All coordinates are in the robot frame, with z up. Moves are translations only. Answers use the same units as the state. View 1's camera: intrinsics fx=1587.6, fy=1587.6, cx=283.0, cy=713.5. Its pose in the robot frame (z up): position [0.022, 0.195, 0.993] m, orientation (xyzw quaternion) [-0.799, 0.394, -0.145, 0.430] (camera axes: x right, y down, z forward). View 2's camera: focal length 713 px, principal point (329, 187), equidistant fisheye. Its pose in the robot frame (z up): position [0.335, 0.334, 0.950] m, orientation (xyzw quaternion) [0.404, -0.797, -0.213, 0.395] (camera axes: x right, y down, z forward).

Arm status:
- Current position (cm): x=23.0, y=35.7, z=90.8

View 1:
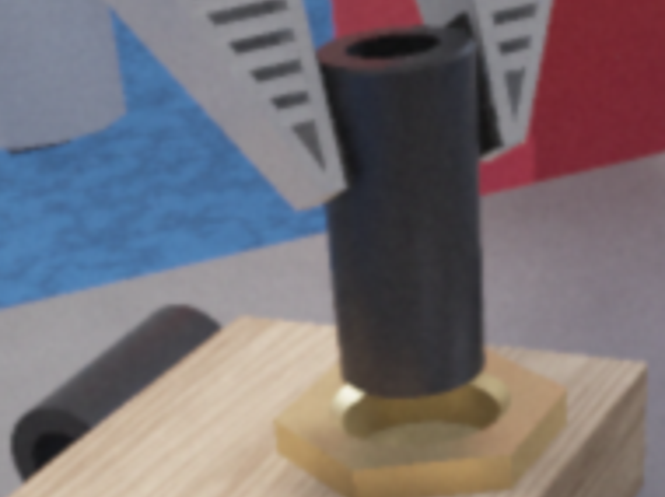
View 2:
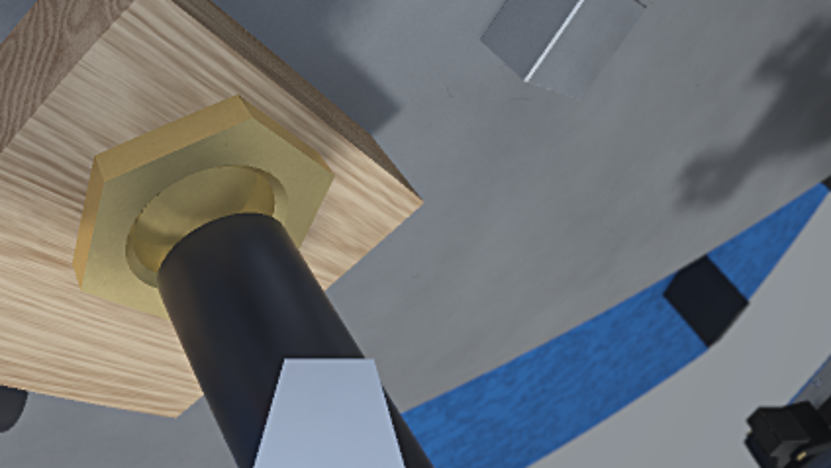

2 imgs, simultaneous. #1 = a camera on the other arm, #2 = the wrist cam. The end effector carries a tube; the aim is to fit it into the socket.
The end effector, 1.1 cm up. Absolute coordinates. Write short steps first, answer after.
Now at x=23.0, y=35.7, z=90.8
Move by x=0.0, y=0.0, z=1.1
x: 23.0 + 0.0 = 23.0
y: 35.7 + 0.0 = 35.7
z: 90.8 + 1.1 = 91.9
Final answer: x=23.0, y=35.7, z=91.9
